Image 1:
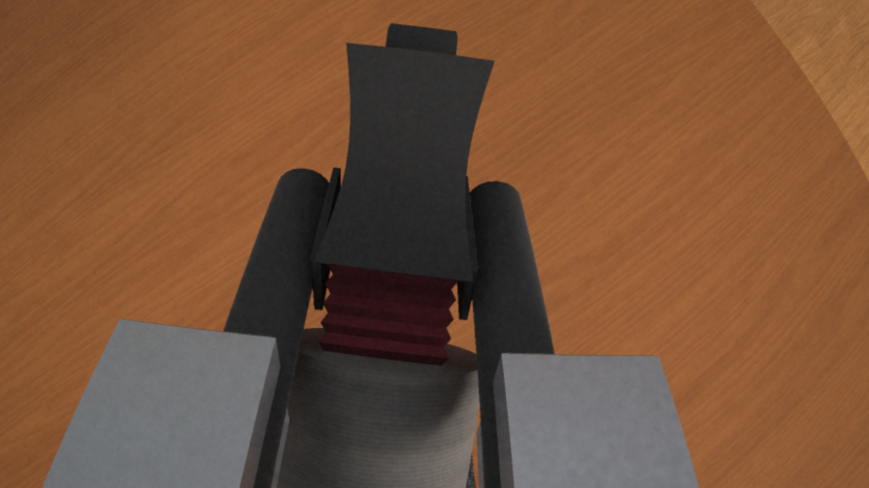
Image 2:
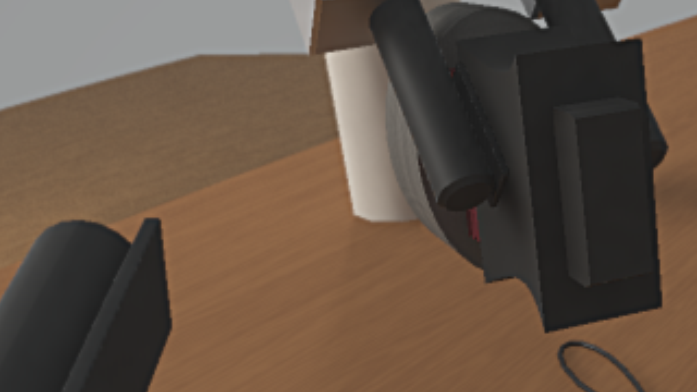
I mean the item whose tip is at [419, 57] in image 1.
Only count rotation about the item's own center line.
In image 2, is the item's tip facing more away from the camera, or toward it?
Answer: Toward
